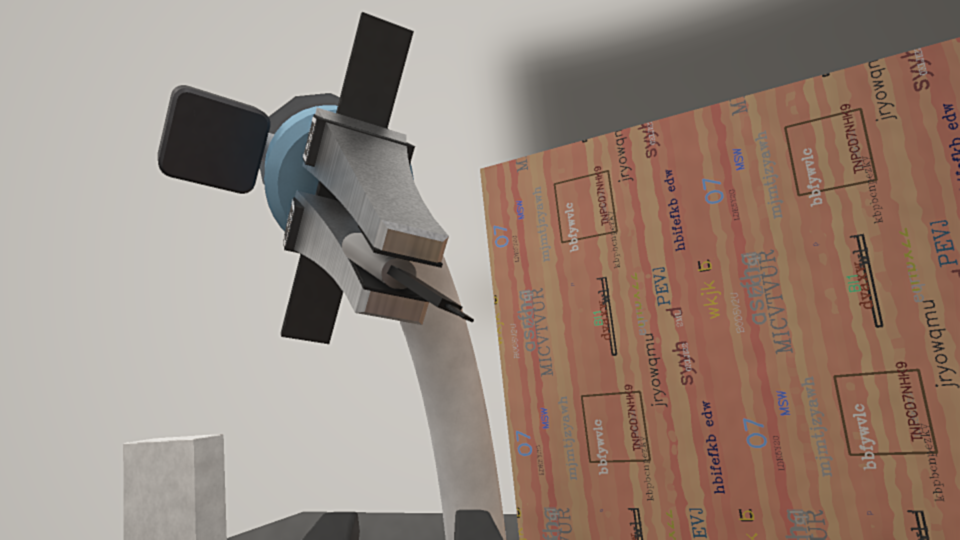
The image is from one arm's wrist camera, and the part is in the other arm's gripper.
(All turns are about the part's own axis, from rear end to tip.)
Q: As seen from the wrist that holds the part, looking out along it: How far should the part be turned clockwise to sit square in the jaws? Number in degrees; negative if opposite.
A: 15

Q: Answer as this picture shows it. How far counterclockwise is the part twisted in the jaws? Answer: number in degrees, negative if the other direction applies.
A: -15

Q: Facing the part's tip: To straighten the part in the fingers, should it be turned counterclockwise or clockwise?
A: counterclockwise

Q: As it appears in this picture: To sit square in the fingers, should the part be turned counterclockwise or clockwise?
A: counterclockwise
